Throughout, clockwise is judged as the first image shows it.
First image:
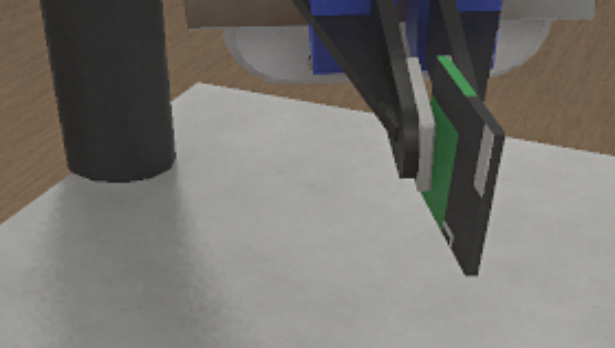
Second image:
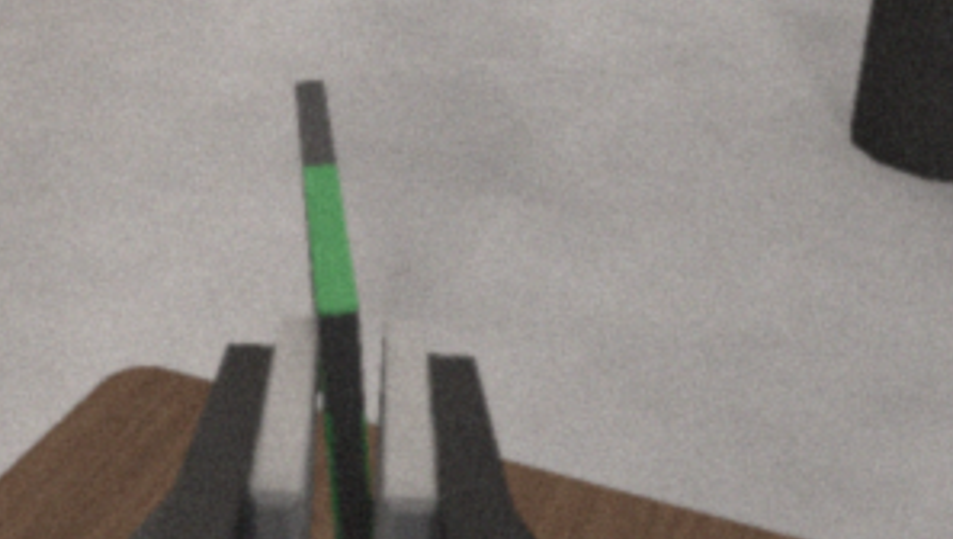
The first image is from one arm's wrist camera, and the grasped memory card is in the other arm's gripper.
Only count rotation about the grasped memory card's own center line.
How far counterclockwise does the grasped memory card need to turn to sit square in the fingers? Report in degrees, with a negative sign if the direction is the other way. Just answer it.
+6
